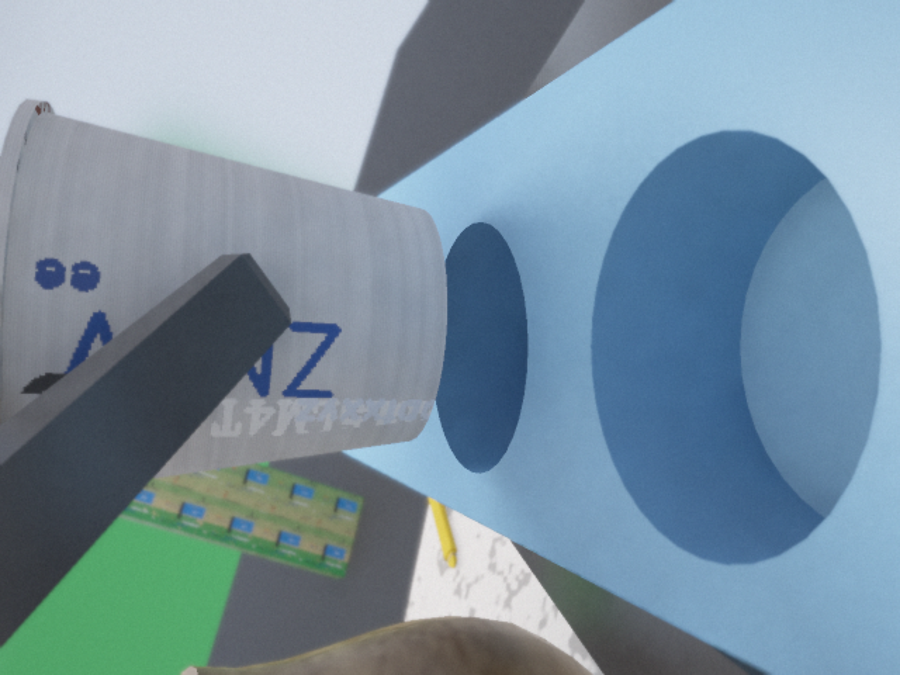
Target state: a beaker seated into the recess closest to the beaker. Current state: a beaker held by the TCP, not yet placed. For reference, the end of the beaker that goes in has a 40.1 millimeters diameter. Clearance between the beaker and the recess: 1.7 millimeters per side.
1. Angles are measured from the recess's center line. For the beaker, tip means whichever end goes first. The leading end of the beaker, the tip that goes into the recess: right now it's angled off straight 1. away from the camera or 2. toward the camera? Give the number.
2
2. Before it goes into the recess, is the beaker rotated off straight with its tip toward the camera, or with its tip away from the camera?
It's rotated with its tip toward the camera.
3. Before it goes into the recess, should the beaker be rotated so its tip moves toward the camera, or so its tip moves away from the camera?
It should be rotated so its tip moves away from the camera.
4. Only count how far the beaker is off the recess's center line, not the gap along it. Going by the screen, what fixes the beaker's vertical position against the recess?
Bring it lower
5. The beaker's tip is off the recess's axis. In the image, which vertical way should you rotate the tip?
Up
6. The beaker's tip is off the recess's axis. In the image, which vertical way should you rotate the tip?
Up
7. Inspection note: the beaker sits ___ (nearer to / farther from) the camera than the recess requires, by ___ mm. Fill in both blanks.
Farther from, 2.7 mm
